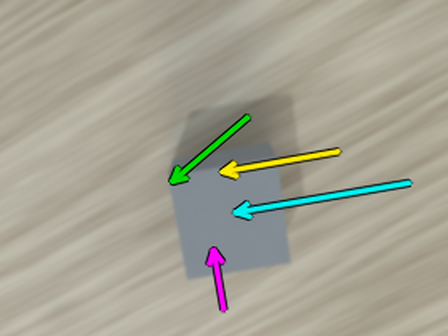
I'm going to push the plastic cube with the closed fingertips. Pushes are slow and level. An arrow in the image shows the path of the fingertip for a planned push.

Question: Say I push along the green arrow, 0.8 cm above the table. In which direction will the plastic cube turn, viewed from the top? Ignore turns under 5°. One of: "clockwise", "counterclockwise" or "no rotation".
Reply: counterclockwise
